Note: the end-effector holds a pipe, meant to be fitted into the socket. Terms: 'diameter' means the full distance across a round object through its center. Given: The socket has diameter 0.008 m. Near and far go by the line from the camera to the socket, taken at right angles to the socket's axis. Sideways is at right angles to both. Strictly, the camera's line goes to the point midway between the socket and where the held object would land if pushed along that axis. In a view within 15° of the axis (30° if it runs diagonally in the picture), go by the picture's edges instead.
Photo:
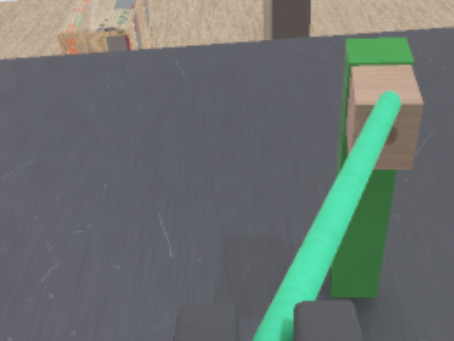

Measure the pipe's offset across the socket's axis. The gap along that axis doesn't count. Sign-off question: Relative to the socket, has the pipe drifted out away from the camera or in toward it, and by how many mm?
In toward the camera, 9.8 mm

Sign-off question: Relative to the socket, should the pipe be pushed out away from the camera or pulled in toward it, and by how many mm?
Out away from the camera, 9.8 mm

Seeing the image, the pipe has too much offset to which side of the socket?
The right

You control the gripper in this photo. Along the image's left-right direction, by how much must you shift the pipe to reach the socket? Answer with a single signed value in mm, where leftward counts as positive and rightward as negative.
+3.0 mm

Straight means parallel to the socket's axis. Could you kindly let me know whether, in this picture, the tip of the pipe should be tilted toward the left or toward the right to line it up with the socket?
The tip should be tilted toward the left.

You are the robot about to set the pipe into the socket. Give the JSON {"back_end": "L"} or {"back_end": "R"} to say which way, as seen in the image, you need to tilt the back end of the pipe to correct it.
{"back_end": "R"}

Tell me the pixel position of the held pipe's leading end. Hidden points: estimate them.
[388, 104]

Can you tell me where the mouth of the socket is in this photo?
[385, 135]

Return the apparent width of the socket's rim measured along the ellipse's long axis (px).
26 px

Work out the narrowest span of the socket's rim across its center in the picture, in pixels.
23 px

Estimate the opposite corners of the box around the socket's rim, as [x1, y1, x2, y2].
[372, 123, 397, 147]

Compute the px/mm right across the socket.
3.2

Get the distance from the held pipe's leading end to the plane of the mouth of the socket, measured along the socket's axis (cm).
0.11 cm

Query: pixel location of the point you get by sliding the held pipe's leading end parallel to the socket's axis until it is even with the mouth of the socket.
[388, 102]
